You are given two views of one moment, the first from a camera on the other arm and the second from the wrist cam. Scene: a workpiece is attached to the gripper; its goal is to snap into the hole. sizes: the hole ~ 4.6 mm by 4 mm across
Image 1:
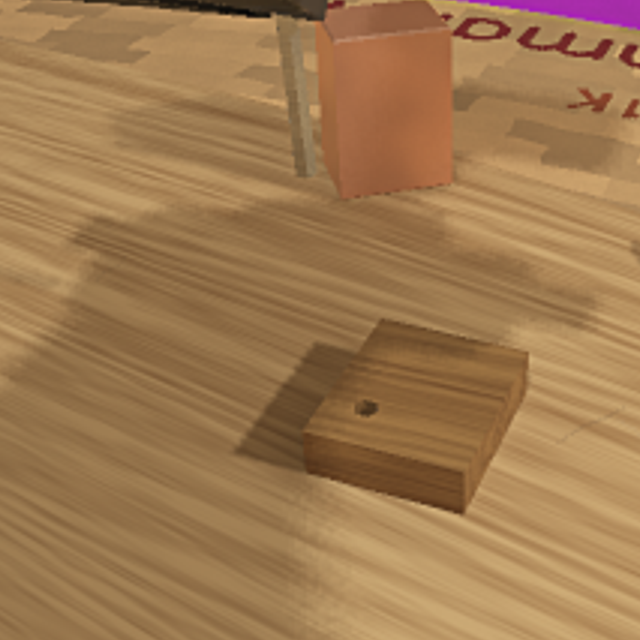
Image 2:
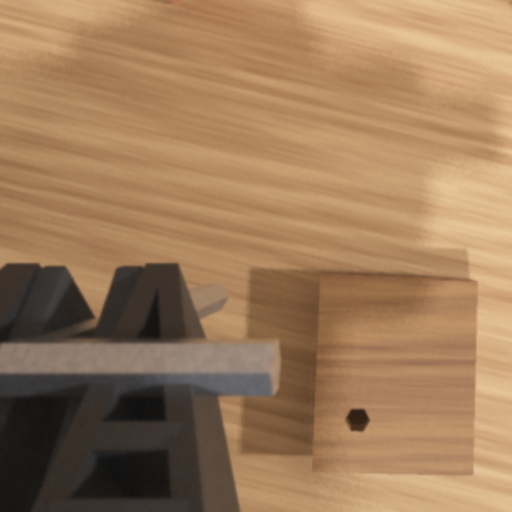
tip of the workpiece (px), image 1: (306, 173)
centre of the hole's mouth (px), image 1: (366, 408)
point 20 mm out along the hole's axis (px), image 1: (361, 311)
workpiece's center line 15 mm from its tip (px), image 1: (296, 97)
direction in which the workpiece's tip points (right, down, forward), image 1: [0.08, 0.68, 0.73]
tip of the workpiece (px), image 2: (214, 296)
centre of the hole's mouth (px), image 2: (357, 420)
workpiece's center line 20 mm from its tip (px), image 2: (167, 315)
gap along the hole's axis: 29.4 mm
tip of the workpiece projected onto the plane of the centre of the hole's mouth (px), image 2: (250, 284)
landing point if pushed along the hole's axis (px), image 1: (316, 310)
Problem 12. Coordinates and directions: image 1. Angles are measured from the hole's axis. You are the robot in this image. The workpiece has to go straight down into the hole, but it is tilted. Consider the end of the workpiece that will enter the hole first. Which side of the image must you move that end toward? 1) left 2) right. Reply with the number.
1
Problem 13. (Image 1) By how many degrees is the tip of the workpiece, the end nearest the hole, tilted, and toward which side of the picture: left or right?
3° to the right
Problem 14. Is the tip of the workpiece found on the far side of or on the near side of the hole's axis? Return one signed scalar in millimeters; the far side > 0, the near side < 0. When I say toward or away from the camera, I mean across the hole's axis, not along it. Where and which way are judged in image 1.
29.8
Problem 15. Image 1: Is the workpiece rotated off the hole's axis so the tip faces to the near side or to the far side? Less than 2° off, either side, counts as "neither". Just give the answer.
neither
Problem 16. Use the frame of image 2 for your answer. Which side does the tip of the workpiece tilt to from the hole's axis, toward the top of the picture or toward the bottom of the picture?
up
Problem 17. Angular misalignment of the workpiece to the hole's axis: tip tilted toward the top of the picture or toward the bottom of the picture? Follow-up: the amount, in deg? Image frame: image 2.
2° up
